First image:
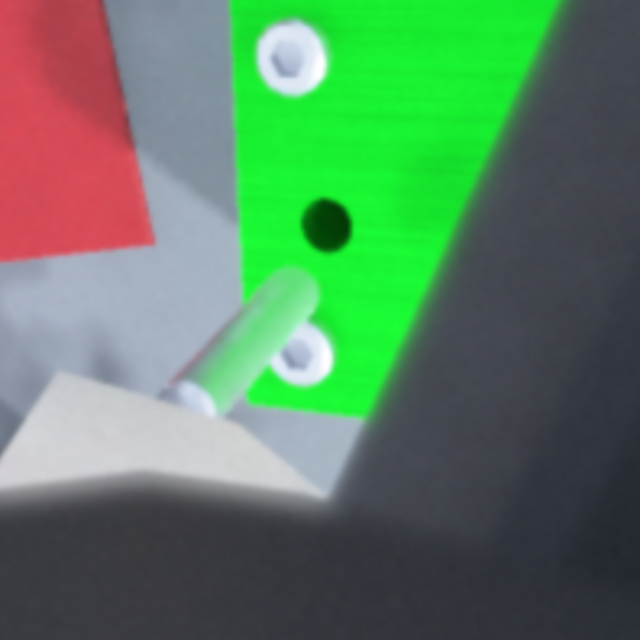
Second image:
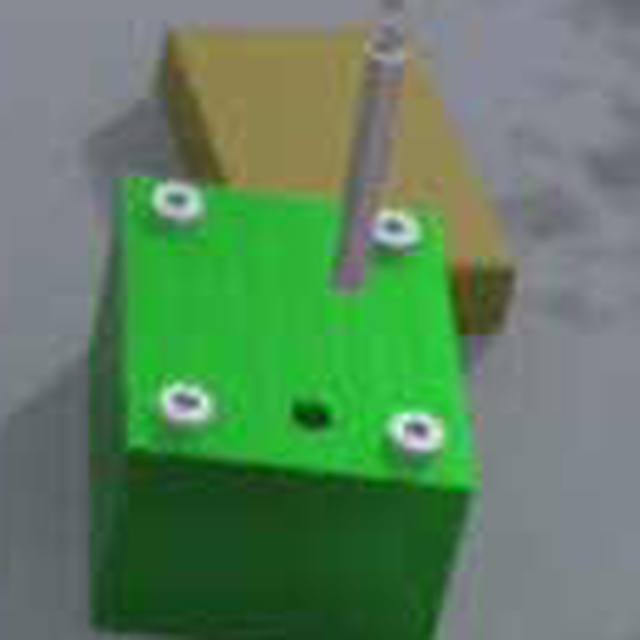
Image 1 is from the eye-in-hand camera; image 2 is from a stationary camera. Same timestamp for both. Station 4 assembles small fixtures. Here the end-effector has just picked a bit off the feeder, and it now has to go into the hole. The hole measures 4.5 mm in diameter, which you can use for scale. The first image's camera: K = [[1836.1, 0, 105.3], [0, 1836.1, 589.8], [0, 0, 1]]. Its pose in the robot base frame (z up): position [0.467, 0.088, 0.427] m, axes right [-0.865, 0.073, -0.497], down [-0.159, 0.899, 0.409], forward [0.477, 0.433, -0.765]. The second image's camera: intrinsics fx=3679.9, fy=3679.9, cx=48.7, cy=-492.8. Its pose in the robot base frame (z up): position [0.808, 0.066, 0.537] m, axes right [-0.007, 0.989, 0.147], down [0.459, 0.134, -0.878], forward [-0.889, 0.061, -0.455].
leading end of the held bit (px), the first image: (293, 291)
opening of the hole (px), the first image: (326, 225)
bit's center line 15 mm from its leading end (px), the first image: (234, 357)
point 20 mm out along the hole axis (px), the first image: (210, 299)
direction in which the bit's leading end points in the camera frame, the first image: [0.34, -0.42, 0.84]
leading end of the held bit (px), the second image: (344, 287)
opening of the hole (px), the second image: (311, 416)
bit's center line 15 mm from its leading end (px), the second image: (369, 151)
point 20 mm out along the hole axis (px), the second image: (348, 257)
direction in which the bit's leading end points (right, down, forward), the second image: [-0.14, 0.95, 0.30]
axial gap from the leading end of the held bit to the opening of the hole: 1.4 cm
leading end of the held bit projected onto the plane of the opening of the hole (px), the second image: (319, 394)
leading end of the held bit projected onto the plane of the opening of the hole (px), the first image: (367, 241)

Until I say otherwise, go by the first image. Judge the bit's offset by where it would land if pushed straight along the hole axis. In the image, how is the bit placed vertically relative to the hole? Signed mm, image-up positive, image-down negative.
-1 mm

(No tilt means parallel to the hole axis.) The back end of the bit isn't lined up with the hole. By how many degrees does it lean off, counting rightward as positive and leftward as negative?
+10°

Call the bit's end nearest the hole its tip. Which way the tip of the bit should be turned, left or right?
It should be turned to the right.

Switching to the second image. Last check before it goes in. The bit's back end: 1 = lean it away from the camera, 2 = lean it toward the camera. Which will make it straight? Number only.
2

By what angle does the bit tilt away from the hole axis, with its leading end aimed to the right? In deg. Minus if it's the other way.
3
